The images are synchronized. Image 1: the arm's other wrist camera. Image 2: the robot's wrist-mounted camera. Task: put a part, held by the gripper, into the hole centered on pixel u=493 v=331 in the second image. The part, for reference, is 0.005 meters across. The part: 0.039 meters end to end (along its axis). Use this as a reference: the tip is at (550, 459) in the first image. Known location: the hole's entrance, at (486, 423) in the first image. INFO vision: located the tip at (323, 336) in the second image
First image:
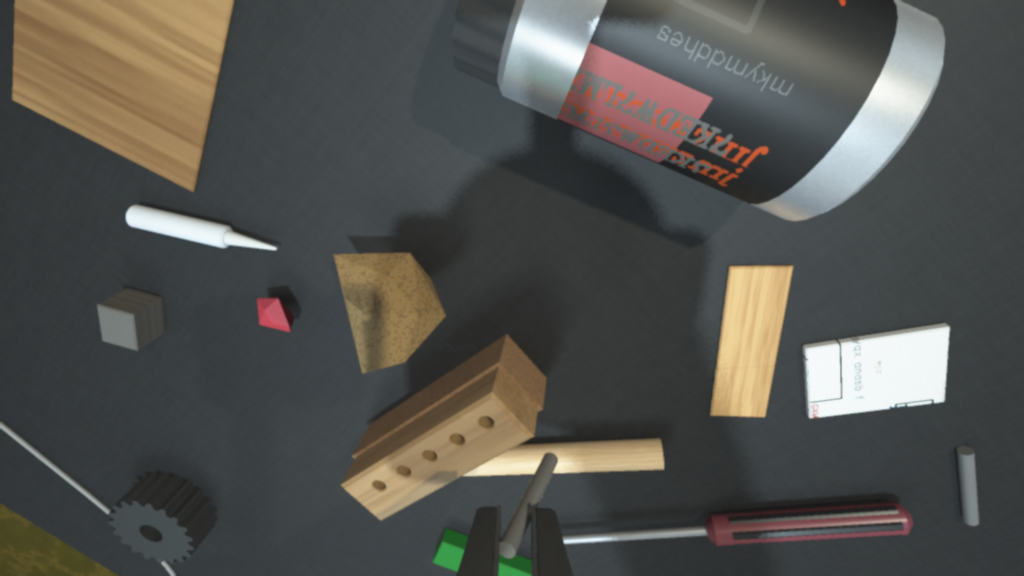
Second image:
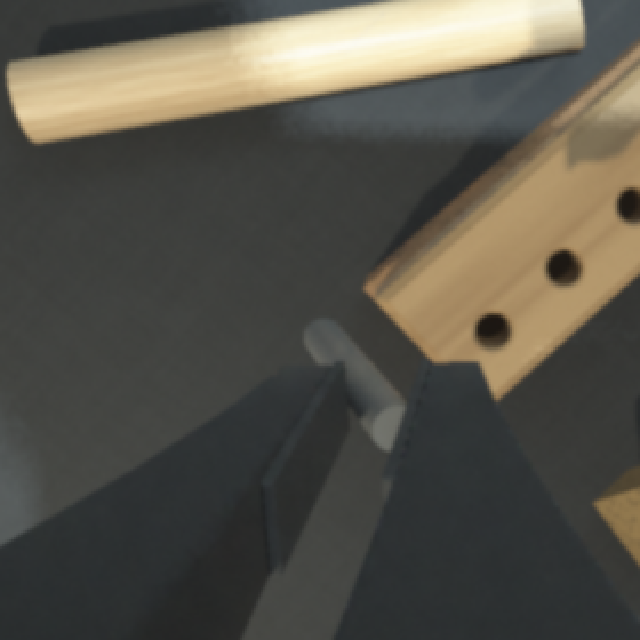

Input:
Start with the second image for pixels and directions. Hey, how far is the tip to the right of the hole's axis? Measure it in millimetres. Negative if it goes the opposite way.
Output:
-23.5
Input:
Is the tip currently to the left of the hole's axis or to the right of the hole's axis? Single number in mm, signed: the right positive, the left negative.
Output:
-23.5
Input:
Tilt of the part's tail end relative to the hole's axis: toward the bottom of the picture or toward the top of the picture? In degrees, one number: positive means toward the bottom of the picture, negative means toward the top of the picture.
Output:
+7
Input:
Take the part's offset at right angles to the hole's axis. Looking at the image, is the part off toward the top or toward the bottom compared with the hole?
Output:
It's off toward the top of the image.
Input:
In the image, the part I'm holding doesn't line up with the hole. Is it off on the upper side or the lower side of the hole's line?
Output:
upper
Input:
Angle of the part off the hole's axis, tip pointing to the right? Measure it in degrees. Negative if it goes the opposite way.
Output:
-14
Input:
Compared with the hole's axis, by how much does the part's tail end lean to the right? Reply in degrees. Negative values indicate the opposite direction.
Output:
+14
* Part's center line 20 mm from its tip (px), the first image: (530, 499)
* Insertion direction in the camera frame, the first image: [0.13, -0.42, 0.90]
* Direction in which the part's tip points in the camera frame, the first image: [0.36, -0.29, 0.89]
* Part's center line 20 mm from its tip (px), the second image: (355, 377)
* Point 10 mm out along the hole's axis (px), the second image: (499, 340)
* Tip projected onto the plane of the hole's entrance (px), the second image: (328, 325)
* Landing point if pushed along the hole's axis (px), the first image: (552, 433)
